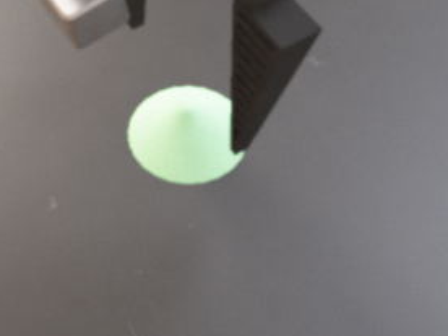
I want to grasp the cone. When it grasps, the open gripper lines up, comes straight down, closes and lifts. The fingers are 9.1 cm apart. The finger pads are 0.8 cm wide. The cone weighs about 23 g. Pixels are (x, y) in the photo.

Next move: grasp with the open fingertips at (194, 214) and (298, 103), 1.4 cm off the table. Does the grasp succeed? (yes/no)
no
